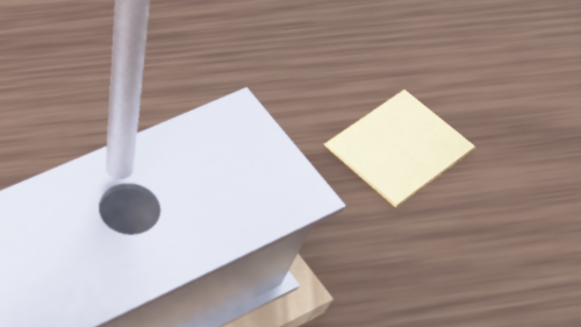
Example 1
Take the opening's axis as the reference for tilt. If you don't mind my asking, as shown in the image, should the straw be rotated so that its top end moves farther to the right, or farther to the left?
Its top end should move 2° farther to the right.
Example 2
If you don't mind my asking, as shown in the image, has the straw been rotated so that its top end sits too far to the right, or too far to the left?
Its top end sits 2° too far to the left.
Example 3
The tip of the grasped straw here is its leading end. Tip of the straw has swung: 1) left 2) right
2
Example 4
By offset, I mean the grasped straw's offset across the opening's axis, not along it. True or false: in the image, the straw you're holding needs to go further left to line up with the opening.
False
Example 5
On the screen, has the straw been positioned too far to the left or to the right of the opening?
It has been positioned too far to the left.
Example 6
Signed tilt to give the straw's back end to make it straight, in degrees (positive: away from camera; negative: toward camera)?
-8°
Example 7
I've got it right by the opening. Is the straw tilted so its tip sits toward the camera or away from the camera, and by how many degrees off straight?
Tip toward the camera, 8°
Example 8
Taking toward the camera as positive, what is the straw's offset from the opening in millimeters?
-5.5 mm
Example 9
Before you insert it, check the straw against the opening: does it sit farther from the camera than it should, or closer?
Farther
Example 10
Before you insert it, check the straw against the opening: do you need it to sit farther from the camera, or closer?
Closer
